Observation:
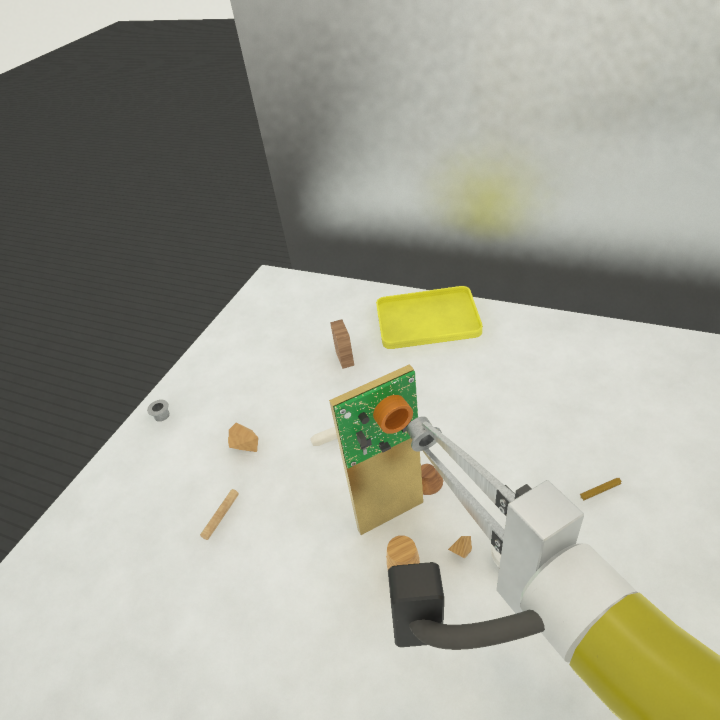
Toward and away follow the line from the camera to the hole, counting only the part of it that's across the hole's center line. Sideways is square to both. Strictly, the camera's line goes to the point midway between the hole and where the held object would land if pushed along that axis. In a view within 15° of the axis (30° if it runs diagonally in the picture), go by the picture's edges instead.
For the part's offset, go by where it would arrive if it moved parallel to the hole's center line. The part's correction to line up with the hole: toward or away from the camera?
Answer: Away

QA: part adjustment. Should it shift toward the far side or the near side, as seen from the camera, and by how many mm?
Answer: Far side, 3.3 mm

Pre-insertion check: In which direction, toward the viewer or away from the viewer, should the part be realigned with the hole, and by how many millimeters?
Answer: Away from the viewer, 3.3 mm

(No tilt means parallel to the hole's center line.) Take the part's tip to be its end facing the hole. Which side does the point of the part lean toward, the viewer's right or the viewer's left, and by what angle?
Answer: The viewer's right, 5°

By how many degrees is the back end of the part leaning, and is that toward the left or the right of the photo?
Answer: 5°, toward the left.

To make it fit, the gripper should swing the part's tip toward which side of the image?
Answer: Left

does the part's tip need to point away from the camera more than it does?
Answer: yes

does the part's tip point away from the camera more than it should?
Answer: no

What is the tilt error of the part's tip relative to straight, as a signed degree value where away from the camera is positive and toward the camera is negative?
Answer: -6°

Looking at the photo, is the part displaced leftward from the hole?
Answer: No

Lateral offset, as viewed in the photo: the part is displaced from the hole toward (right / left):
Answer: Right

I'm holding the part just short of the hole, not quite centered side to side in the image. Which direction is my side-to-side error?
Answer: Rightward.
